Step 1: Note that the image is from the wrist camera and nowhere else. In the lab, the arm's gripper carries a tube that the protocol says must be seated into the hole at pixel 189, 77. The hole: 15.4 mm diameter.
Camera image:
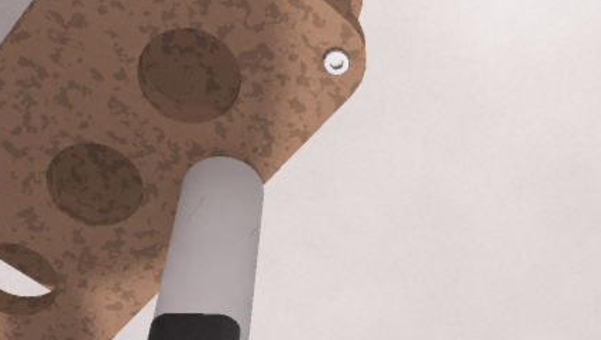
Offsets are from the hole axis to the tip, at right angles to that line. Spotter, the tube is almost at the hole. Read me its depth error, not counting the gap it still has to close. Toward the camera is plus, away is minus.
-17 mm
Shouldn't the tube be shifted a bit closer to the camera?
Yes
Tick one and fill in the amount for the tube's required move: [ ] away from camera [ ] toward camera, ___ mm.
Toward camera, 17 mm
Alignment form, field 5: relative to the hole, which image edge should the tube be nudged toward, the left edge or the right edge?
Left edge
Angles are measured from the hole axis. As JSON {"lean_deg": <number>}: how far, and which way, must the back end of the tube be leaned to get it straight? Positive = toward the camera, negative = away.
{"lean_deg": 2.9}
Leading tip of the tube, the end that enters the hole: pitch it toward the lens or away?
Away
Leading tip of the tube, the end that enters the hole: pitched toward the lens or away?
Toward the lens
